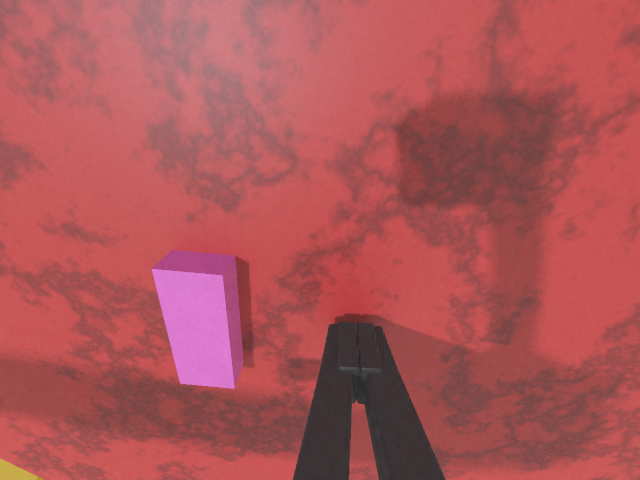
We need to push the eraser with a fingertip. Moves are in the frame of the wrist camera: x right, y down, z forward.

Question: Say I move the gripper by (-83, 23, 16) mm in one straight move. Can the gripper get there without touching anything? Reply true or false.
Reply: false

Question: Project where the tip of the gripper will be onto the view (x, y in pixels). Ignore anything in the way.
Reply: (147, 380)

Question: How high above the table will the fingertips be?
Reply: 5 mm
